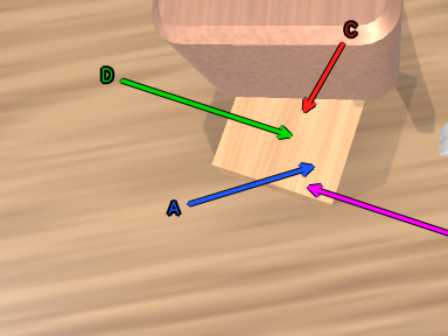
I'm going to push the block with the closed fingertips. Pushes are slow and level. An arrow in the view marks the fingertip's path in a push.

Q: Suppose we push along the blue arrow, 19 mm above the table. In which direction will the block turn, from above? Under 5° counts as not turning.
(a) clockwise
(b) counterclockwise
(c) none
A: b
